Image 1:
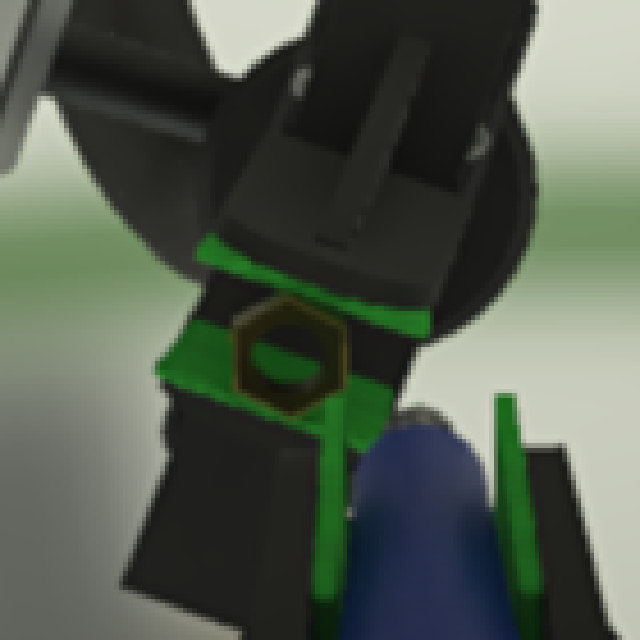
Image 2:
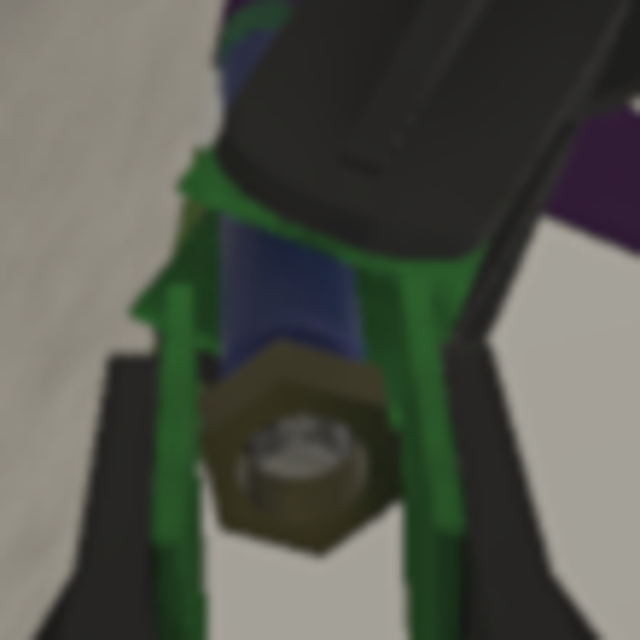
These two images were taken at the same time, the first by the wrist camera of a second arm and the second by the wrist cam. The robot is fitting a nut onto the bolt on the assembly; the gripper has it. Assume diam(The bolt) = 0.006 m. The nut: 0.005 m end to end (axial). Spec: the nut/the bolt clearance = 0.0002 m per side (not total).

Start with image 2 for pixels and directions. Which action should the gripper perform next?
Tilt the nut's tail end 2.9° away from the camera, pivoting on its leading end. Shift the nut 11.5 mm away from the camera. Then slide it straight on.
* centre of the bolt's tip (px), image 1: (418, 439)
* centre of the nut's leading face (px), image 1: (289, 359)
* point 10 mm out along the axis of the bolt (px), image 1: (417, 411)
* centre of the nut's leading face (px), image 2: (297, 426)
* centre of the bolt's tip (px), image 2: (301, 488)
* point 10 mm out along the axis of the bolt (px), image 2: (307, 579)
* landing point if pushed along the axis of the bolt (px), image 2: (290, 324)
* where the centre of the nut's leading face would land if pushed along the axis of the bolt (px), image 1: (280, 388)
